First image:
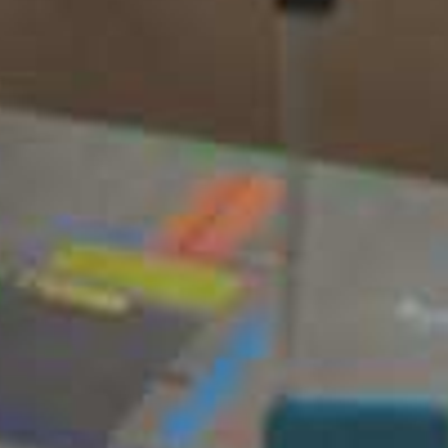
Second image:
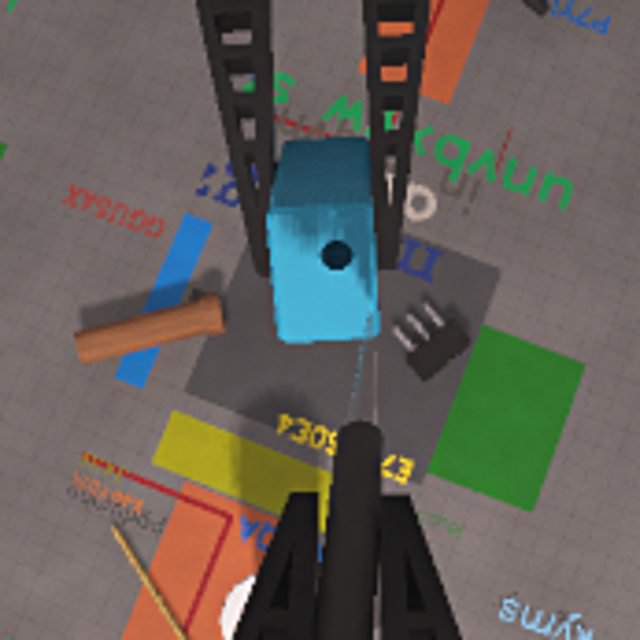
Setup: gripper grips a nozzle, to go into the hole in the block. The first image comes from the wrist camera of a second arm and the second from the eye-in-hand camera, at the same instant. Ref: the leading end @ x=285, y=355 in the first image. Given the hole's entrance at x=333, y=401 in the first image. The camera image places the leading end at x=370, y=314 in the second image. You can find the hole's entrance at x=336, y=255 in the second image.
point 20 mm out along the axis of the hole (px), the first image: x=333, y=214
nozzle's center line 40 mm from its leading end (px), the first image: x=304, y=13
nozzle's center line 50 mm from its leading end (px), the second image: x=357, y=476
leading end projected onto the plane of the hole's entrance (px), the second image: x=370, y=303
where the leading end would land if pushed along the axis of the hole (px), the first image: x=285, y=396

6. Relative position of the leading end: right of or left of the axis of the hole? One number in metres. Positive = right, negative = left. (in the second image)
0.0063

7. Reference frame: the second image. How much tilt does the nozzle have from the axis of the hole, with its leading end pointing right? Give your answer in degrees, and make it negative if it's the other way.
3

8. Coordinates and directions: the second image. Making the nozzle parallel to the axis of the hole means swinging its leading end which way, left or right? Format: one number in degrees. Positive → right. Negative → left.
-3

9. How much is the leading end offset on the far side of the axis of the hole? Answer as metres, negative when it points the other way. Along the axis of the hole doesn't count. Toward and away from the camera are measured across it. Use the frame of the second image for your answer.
0.0096

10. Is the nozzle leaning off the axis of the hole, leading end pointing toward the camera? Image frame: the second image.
yes
